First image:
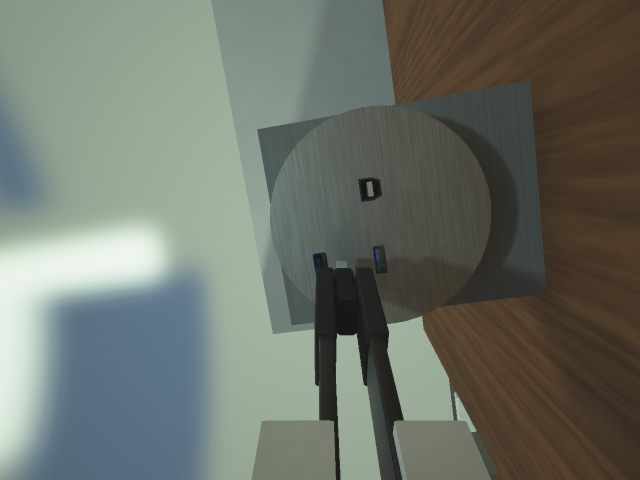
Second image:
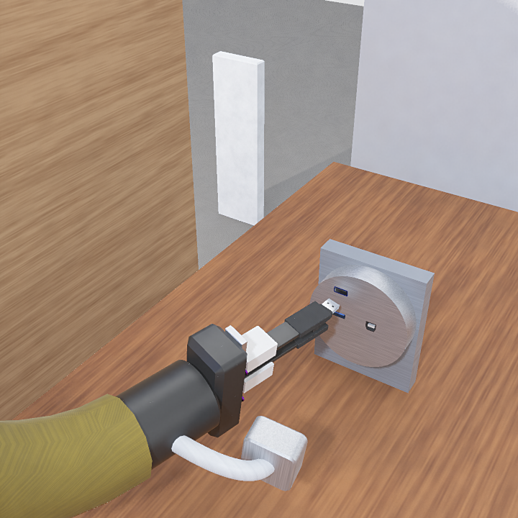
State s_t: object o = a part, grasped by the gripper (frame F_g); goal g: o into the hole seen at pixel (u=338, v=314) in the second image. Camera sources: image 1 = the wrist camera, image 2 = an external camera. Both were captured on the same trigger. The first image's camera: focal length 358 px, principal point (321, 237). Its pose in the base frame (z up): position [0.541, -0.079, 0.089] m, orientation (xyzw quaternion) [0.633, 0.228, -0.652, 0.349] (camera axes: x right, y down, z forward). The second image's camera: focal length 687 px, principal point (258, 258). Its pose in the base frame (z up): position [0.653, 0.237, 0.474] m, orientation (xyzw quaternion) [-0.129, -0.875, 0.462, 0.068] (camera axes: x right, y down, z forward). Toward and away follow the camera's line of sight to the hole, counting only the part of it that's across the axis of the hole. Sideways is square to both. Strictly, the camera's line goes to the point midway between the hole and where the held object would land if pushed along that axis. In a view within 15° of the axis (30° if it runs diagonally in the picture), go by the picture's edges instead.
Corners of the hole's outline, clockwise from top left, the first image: (372, 246), (384, 244), (387, 272), (376, 274)
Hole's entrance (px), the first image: (380, 259)
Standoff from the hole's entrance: 8.3 mm
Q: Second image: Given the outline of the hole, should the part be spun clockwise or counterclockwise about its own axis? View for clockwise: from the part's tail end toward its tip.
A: Counterclockwise
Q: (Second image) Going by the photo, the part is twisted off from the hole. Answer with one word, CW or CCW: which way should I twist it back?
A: CCW
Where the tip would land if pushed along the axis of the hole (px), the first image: (341, 269)
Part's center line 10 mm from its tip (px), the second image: (327, 309)
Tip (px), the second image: (333, 303)
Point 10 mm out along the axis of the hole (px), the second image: (333, 320)
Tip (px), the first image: (340, 274)
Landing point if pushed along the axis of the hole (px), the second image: (338, 298)
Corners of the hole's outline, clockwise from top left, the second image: (332, 310), (345, 314), (344, 319), (332, 314)
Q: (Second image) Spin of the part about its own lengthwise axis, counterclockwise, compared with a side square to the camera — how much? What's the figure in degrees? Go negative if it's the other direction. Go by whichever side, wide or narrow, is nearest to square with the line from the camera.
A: 24.0
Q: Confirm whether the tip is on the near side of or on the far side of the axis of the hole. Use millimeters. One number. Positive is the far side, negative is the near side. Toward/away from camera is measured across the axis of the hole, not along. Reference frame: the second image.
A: -14.8
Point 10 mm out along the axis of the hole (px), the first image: (382, 264)
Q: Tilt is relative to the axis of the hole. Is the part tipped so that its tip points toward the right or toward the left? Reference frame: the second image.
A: Its tip points toward the right.
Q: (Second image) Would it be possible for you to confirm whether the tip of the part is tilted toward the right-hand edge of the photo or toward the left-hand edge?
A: It is tilted toward the right-hand edge.
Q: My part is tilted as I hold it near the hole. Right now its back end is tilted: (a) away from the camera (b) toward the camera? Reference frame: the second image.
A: a
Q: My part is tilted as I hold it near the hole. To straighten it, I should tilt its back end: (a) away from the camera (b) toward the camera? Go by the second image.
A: b
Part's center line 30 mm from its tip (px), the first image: (345, 305)
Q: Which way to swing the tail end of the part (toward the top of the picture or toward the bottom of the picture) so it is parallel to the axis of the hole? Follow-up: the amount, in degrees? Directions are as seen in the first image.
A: Up, 7.3 deg
